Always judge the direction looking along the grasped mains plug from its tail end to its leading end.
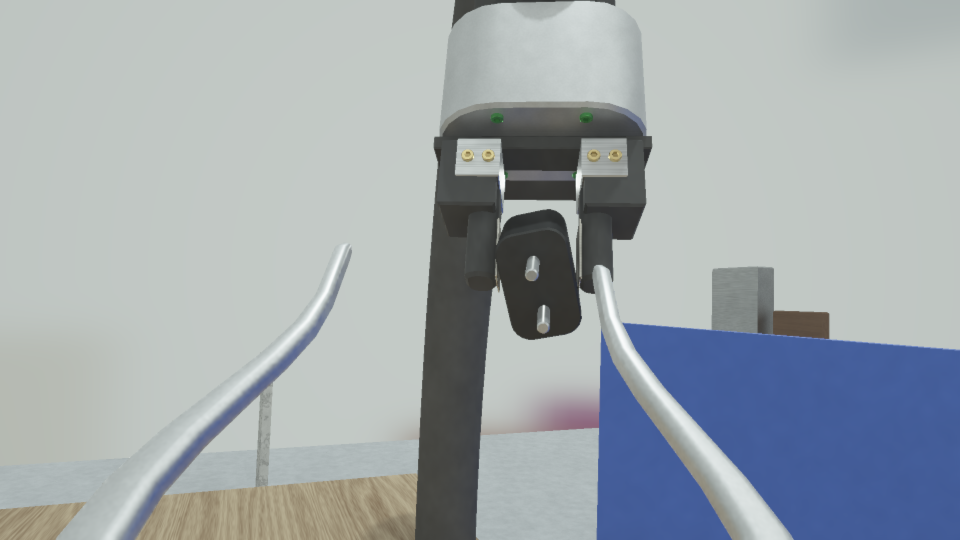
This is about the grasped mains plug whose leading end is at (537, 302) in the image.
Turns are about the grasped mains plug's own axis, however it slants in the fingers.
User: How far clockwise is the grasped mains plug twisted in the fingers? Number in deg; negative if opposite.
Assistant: 13

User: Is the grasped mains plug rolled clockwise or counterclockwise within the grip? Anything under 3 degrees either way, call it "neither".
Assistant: clockwise
